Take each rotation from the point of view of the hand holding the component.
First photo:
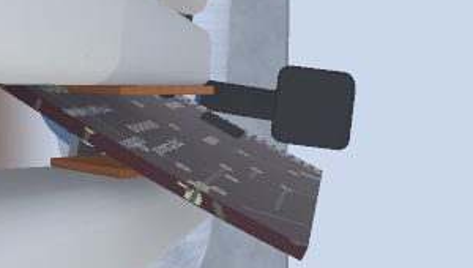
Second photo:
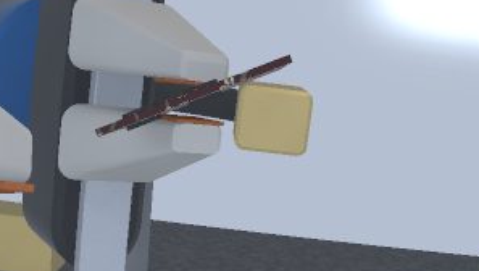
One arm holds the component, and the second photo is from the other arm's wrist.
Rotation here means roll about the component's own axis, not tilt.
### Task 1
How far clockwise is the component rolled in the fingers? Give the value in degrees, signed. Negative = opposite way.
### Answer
+27
